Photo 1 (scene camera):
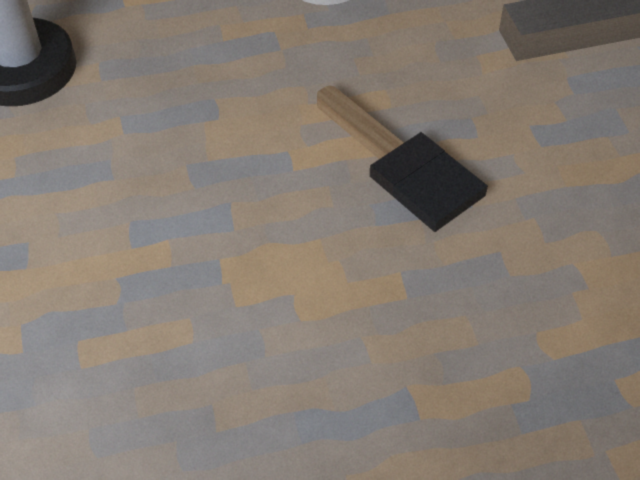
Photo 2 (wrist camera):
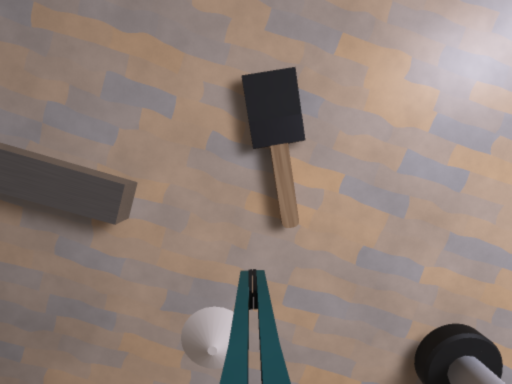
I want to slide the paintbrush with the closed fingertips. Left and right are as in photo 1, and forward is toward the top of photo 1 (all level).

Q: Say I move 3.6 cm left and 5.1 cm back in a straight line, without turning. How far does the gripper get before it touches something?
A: All the way
